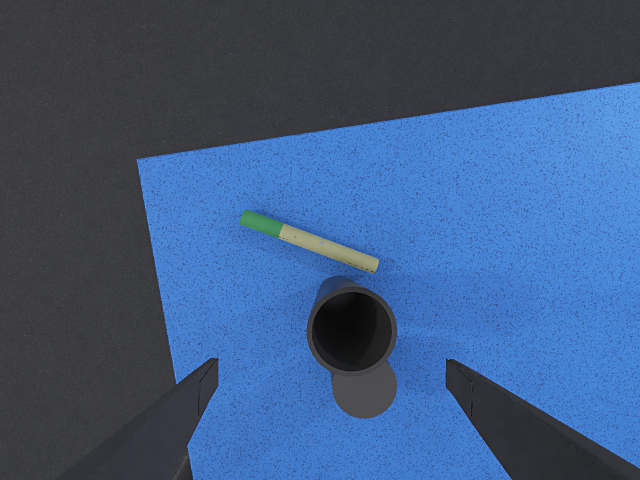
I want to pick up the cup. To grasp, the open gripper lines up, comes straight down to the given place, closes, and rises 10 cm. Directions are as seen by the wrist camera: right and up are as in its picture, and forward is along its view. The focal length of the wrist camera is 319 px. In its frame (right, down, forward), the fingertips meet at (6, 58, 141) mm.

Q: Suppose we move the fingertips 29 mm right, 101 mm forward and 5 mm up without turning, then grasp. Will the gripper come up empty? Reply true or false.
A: false

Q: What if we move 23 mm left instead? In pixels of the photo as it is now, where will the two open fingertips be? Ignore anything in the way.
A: (166, 372) and (393, 373)

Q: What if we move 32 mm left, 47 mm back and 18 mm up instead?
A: (55, 376) and (400, 378)

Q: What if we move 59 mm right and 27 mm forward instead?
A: (349, 350) and (537, 351)

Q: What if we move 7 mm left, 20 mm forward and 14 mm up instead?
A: (218, 327) and (417, 328)

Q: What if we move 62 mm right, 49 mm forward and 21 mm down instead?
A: (350, 373) and (517, 374)

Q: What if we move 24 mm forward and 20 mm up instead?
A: (233, 313) and (427, 315)

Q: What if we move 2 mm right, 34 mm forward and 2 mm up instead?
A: (241, 342) and (424, 343)

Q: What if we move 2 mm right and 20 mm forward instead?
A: (235, 354) and (433, 356)
